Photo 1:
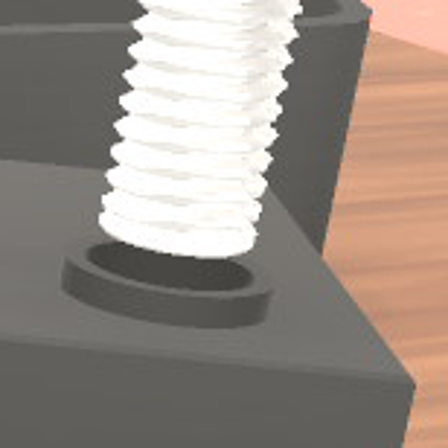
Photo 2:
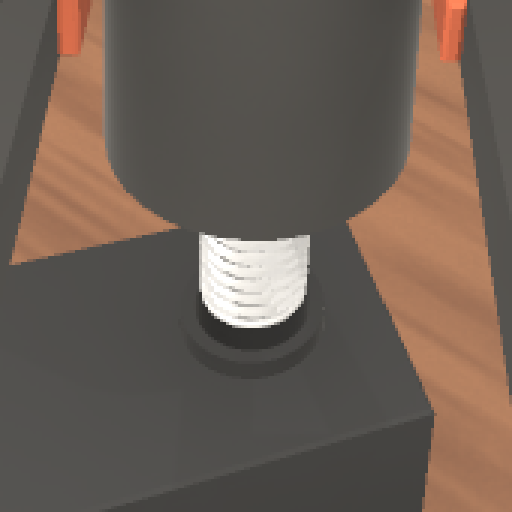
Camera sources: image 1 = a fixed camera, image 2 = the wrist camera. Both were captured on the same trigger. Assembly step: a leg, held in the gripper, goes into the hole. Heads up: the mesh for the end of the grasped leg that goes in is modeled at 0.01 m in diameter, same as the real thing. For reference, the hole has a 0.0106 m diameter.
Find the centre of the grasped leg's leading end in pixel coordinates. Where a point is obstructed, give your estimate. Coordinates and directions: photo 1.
(175, 236)
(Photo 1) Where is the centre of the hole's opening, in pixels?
(169, 265)
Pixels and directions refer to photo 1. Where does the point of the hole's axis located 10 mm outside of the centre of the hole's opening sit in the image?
(199, 110)
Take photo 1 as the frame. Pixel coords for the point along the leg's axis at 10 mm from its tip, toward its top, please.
(205, 79)
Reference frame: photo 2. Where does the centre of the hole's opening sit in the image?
(253, 302)
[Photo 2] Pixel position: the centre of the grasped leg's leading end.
(253, 287)
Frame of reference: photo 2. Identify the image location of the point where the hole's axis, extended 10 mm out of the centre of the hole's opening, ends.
(256, 222)
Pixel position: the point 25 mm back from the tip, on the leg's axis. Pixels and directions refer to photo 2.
(262, 71)
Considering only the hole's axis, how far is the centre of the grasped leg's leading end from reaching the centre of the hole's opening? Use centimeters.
0.19 cm
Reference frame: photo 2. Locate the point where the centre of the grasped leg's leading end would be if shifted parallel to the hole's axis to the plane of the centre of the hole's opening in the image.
(253, 302)
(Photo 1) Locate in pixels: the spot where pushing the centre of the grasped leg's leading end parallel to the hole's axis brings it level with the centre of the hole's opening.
(169, 265)
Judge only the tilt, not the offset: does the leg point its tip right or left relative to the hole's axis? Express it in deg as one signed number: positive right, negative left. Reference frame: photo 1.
0.0
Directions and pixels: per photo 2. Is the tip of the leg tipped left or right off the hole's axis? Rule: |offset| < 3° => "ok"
ok
